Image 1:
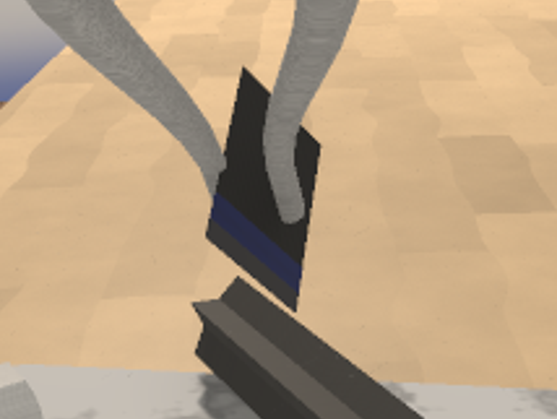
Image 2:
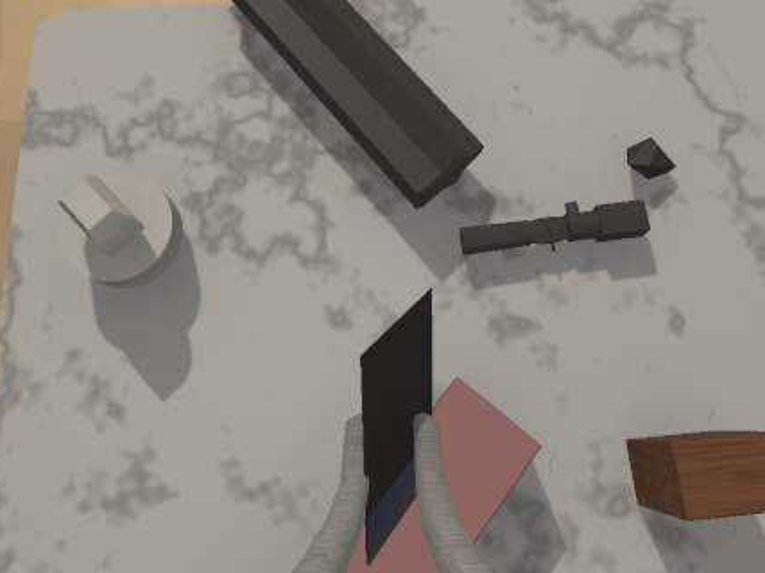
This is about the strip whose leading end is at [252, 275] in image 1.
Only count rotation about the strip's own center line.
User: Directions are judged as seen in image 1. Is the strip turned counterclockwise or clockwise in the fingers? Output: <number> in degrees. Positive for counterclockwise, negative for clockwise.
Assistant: 27

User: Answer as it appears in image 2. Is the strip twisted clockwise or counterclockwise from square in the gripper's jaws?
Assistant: Clockwise

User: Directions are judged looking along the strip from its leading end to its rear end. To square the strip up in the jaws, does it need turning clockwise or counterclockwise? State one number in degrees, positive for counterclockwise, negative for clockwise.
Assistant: -27
